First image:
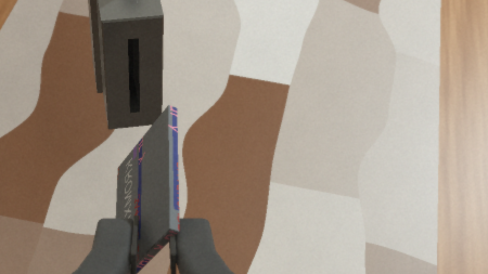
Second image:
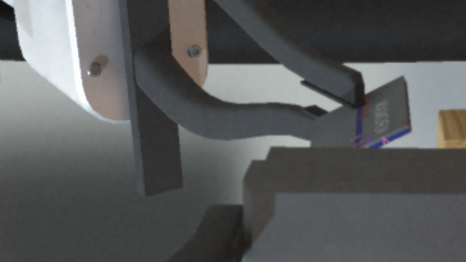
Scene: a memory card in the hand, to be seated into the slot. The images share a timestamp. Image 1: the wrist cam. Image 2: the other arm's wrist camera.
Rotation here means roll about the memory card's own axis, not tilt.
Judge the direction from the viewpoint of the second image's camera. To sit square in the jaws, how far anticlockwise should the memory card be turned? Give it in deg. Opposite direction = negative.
-28

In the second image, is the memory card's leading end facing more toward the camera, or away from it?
toward

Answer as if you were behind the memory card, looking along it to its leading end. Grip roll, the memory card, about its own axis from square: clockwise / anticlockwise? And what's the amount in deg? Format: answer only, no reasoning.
clockwise, 28 degrees
